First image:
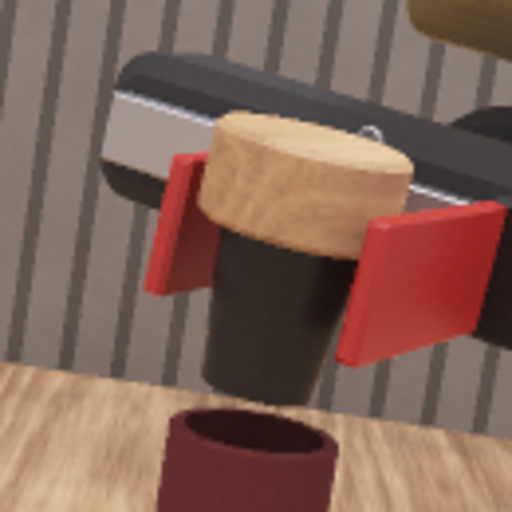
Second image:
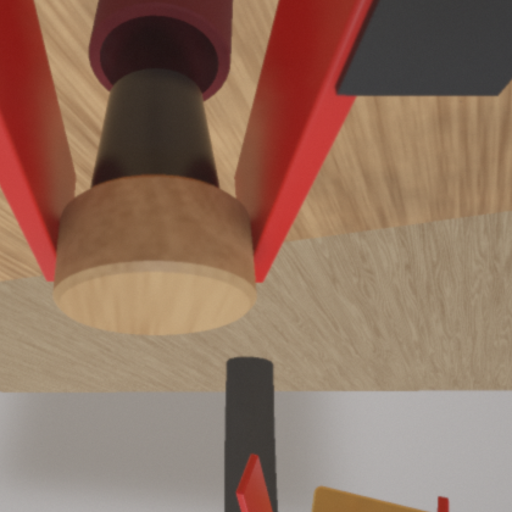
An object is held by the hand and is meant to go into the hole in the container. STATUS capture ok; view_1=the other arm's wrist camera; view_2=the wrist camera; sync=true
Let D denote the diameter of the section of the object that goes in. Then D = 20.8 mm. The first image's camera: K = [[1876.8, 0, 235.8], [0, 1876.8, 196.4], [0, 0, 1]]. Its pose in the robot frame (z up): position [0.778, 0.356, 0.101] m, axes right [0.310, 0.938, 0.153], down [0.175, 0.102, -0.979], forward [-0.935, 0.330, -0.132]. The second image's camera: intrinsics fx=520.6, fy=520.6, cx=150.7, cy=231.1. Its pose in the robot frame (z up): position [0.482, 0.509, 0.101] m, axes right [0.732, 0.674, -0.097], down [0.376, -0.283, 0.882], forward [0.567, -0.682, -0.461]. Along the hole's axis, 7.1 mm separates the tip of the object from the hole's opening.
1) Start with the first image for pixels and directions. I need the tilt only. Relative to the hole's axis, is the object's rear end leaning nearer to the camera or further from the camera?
Nearer
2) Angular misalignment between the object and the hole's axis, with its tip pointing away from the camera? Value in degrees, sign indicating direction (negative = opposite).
+2.6
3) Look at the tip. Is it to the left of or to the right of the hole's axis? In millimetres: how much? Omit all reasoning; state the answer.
Left, 0.8 mm
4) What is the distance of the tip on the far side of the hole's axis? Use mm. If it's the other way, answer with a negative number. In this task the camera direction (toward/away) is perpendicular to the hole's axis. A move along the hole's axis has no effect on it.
-1.9
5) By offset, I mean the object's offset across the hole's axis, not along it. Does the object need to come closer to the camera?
No.
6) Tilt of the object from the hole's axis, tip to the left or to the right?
Left
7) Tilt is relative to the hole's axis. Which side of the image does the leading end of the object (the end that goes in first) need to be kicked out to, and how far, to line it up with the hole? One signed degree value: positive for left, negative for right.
-4.4°
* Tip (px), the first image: (256, 386)
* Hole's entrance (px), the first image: (254, 431)
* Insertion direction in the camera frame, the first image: [-0.15, 0.98, 0.13]
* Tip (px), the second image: (155, 103)
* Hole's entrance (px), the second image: (158, 64)
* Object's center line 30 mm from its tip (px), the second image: (154, 257)
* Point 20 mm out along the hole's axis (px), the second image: (147, 155)
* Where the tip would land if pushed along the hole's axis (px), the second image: (159, 73)
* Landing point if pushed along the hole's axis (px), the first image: (248, 433)
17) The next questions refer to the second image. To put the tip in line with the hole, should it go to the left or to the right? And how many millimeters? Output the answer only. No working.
Left, 0.2 mm
